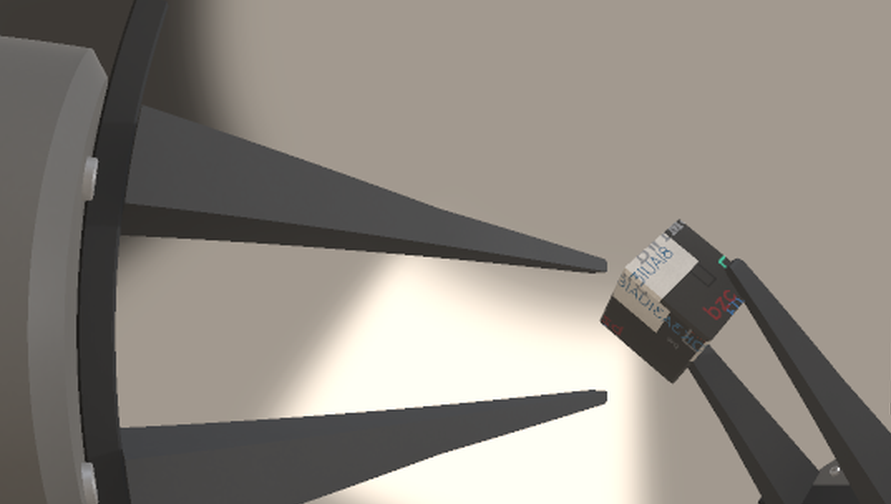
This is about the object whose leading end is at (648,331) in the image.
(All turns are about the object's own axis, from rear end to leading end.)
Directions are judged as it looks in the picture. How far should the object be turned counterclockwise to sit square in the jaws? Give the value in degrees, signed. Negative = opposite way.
-22
